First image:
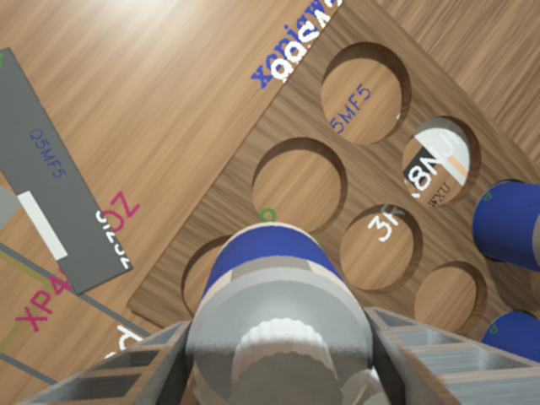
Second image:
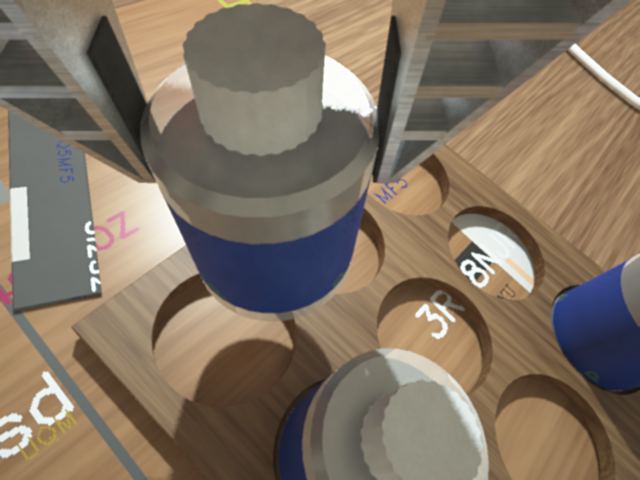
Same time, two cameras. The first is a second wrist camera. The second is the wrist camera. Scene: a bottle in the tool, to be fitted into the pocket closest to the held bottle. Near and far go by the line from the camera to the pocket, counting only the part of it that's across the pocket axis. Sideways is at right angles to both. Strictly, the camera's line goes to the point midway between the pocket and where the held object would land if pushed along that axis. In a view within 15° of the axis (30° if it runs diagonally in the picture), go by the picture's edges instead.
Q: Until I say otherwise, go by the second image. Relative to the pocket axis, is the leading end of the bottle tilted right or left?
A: right
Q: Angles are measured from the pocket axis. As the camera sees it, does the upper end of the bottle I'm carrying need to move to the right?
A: Yes
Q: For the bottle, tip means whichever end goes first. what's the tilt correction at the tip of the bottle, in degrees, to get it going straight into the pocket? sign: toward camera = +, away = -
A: +2°
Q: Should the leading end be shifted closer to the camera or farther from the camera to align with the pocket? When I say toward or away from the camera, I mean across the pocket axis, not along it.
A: closer
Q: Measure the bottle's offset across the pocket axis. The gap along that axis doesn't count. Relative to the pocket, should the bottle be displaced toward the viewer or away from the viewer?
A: Toward the viewer
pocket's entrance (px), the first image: [233, 284]
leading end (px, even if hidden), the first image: [271, 278]
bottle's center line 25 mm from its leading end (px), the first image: [275, 311]
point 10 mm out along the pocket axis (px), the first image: [237, 293]
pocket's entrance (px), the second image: [227, 331]
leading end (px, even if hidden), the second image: [275, 251]
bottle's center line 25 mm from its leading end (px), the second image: [270, 195]
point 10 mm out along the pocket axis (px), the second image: [229, 321]
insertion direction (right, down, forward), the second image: [-0.24, 0.49, 0.84]
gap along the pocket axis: 32.3 mm
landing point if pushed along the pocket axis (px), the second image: [260, 297]
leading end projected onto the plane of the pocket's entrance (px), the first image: [252, 253]
